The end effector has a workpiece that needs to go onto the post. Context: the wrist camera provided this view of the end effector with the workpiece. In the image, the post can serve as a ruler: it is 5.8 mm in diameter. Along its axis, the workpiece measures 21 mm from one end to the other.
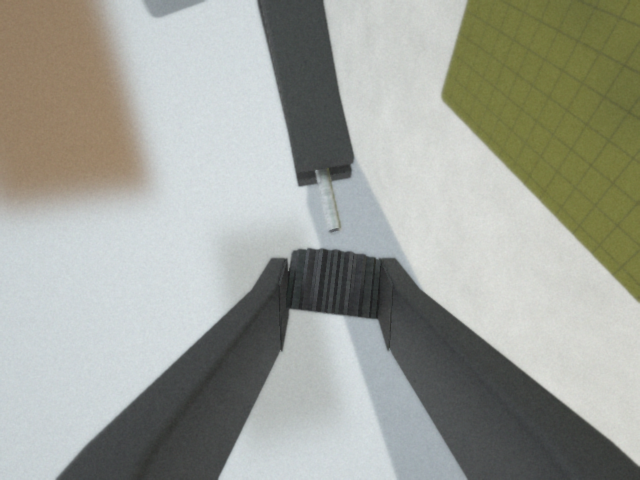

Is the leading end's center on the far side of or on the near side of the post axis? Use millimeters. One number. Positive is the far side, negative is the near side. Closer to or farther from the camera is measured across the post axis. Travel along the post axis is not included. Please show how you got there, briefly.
Leading end at (336, 257), post at (335, 232)
Gap along the axis ≈ 9.8 mm
Pushed straight on, it lands at (331, 233)
Its miss has a component of 0.2 px to the far side
Scale that way ≈ 0.78 px/mm
Offset = 0.2 / 0.78 = 0.3 mm
Answer: 0.3
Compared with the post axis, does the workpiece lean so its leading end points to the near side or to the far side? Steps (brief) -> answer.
If it were straight, the workpiece would be seen about 76° from end-on
It's seen about 80° from end-on
Its back end leans 80 - 76 = 4° to the far side, so its leading end points to the near side
Answer: Near side
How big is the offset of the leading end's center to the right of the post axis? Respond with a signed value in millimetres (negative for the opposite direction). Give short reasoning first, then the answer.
Leading end at (336, 257), post at (335, 232)
Gap along the axis ≈ 9.8 mm
Pushed straight on, it lands at (331, 233)
Its miss has a component of 3.9 px left
Scale that way ≈ 2.57 px/mm
Offset = 3.9 / 2.57 = 1.5 mm
Answer: -1.5
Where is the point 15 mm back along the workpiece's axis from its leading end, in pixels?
(332, 297)
